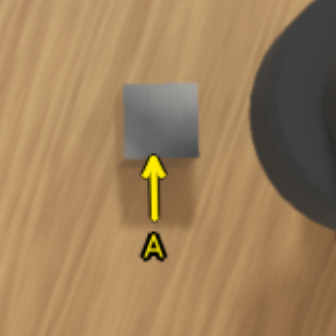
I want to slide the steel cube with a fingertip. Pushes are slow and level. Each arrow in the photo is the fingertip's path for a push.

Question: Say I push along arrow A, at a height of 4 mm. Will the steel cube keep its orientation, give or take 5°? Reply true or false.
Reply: true
